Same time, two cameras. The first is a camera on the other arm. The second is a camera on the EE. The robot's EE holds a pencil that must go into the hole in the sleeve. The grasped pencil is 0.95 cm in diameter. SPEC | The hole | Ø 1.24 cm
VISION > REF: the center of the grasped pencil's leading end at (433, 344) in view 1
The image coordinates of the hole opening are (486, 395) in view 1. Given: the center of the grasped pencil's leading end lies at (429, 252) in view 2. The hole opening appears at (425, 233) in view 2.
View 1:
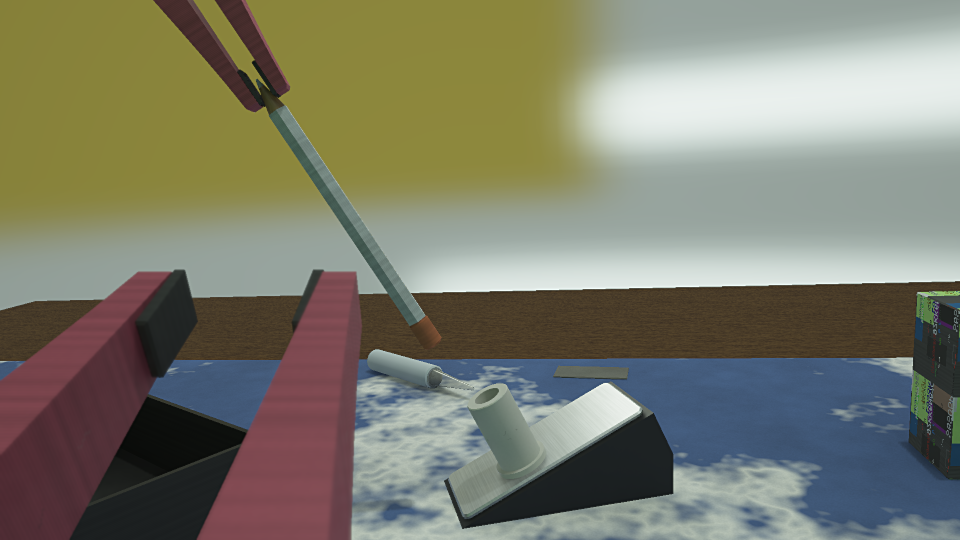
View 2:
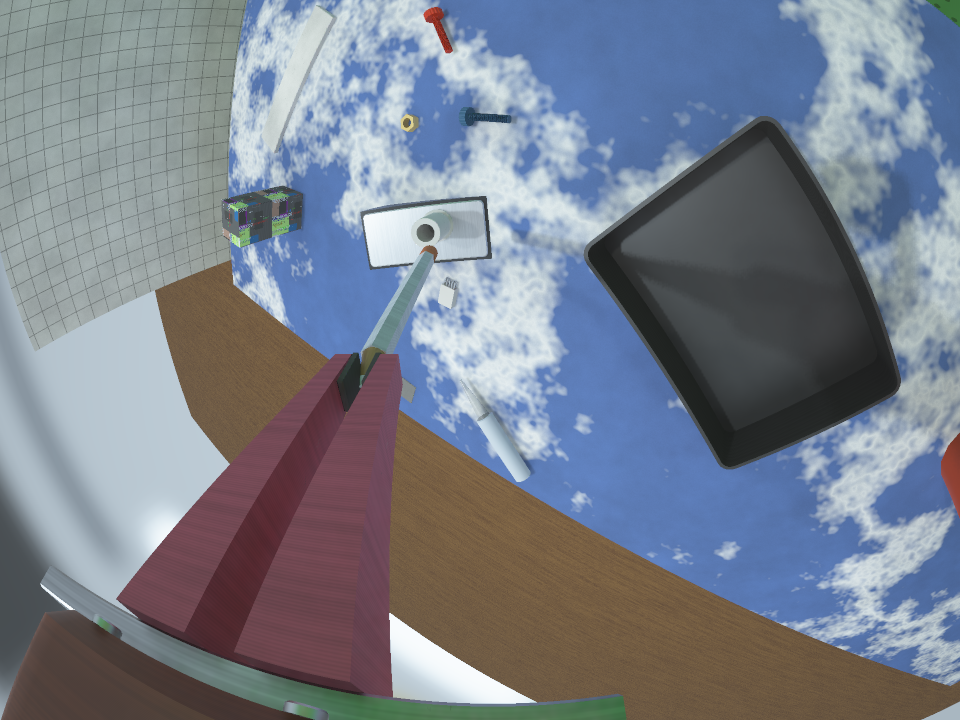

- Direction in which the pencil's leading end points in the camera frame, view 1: [0.53, 0.83, 0.18]

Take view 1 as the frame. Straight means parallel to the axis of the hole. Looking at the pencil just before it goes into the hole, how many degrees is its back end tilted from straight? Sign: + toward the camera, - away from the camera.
-4°

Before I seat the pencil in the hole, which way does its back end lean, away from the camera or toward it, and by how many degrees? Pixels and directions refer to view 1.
Away from the camera, by 4 degrees.
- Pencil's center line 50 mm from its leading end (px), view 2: (414, 280)

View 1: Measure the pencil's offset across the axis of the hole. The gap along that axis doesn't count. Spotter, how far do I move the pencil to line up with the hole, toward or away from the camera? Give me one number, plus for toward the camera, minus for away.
+7 mm
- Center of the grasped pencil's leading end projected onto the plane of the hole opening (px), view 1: (465, 401)
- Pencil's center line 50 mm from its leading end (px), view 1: (372, 252)
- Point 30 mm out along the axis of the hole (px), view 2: (413, 241)
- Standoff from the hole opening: 31 mm
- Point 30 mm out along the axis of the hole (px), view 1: (456, 340)

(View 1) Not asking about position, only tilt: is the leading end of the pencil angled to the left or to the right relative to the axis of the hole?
Right

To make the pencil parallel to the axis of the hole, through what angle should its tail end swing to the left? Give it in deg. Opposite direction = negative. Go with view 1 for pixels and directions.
-5
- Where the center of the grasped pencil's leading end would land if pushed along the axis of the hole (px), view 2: (440, 242)
